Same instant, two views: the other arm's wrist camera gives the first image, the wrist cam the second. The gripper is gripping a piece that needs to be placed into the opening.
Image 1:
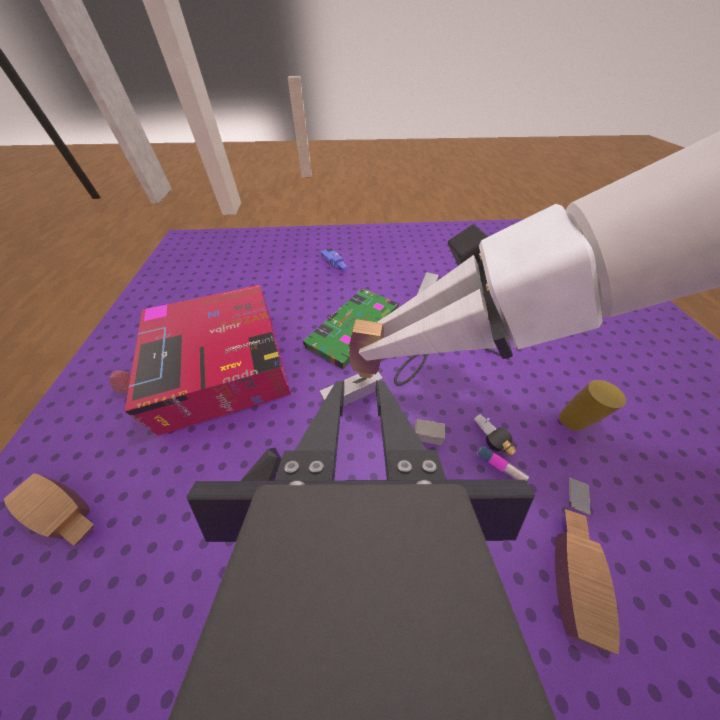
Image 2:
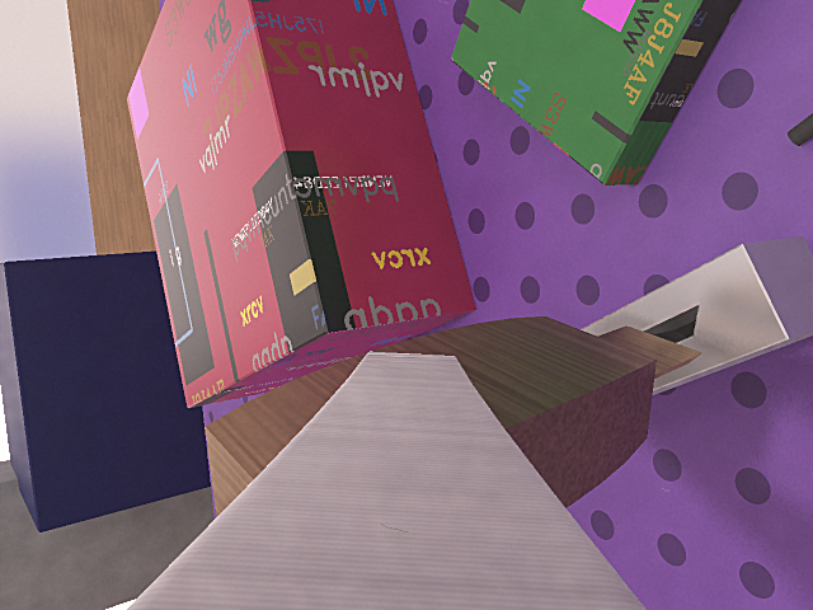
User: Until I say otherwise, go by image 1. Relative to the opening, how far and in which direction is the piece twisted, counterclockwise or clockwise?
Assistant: It's twisted 39° clockwise.

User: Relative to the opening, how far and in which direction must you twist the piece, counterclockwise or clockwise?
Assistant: Twist it 39° counterclockwise.

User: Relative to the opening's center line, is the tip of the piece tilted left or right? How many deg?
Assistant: 0°

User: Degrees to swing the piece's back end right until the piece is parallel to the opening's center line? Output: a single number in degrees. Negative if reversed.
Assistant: 0

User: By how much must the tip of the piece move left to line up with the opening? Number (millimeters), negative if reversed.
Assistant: 4.7

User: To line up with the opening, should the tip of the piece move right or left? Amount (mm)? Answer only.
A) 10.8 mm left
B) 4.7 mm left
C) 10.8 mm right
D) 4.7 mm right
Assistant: B

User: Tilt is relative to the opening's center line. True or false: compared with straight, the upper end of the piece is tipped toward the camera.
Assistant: True

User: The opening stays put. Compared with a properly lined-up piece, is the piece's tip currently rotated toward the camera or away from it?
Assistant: The tip is rotated 6° away from the camera.
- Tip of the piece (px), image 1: (365, 376)
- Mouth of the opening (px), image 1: (360, 379)
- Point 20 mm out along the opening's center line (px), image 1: (360, 368)
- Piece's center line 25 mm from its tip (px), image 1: (365, 364)
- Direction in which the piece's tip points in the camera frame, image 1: [-0.01, 0.55, 0.84]
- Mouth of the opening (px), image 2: (660, 336)
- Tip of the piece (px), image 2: (662, 345)
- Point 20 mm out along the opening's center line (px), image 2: (591, 352)
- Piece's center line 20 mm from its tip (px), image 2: (590, 375)
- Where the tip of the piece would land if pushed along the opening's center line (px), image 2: (682, 340)
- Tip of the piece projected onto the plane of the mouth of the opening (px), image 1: (365, 379)

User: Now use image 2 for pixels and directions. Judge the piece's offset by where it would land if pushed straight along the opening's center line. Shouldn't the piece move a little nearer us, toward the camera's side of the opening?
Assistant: No

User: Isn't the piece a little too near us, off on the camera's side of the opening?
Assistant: Yes

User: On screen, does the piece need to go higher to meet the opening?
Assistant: Yes

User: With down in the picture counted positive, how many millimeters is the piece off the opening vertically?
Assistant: 1.8 mm
